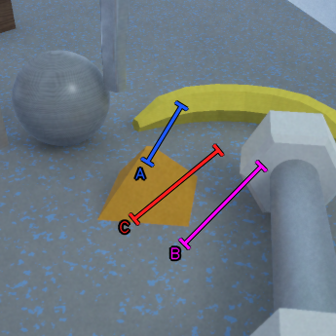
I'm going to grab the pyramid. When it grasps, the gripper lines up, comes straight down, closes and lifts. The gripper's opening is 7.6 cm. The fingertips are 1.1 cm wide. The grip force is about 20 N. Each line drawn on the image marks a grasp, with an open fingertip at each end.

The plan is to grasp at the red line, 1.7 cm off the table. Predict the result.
A finger catches its edge, and pushes it aside.
